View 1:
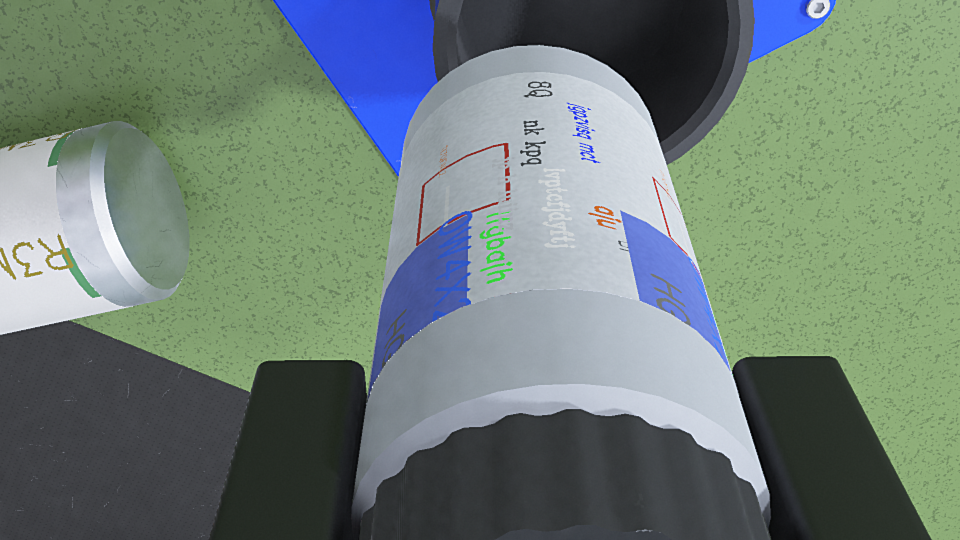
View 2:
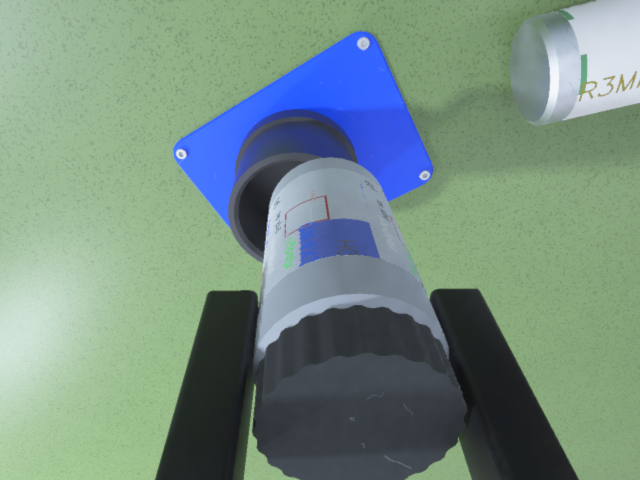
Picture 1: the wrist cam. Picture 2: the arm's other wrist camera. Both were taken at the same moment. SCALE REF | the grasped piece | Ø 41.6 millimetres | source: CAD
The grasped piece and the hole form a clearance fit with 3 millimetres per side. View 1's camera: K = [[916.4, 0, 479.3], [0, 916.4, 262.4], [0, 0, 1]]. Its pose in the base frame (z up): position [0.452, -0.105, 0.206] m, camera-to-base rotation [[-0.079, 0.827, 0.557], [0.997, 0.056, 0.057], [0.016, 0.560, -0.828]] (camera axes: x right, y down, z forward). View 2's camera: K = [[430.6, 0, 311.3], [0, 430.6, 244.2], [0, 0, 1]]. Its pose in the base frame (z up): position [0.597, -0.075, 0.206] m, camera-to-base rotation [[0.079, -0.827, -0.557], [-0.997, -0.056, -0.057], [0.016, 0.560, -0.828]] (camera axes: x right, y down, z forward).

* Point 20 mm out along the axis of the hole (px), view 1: (608, 95)
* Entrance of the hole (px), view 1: (592, 48)
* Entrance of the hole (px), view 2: (296, 217)
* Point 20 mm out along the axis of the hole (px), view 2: (295, 244)
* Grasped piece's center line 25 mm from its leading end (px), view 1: (536, 247)

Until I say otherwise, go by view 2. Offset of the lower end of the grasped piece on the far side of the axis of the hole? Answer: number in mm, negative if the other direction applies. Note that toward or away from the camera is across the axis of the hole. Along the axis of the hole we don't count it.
-12.2
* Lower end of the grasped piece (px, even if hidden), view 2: (327, 210)
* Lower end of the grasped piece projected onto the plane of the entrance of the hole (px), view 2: (325, 189)
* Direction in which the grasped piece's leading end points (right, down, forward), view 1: [0.00, -0.59, 0.80]
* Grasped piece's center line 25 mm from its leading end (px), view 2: (332, 247)
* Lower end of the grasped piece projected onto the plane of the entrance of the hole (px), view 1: (523, 114)

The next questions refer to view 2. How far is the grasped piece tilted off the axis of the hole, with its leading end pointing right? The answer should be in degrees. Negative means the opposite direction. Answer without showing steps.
-1

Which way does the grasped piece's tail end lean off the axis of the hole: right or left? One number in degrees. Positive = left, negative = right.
-1
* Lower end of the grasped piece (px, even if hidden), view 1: (529, 159)

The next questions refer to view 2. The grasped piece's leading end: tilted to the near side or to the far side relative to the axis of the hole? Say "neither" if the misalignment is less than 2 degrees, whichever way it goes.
Far side

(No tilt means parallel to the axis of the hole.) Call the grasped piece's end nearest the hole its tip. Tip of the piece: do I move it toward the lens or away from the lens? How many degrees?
Toward the lens, 2°

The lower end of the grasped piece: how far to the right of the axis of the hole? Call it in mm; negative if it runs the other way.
12.0

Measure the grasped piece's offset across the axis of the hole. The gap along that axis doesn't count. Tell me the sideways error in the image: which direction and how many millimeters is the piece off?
Right, 12.0 mm

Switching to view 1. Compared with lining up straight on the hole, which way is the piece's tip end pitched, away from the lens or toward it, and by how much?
Toward the lens, 2°

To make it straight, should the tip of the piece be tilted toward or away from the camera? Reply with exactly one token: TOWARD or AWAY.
AWAY

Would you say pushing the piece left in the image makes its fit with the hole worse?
Yes

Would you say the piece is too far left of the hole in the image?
Yes

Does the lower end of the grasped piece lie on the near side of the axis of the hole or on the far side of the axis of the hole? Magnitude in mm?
9.3 mm to the far side

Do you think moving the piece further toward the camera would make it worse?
No
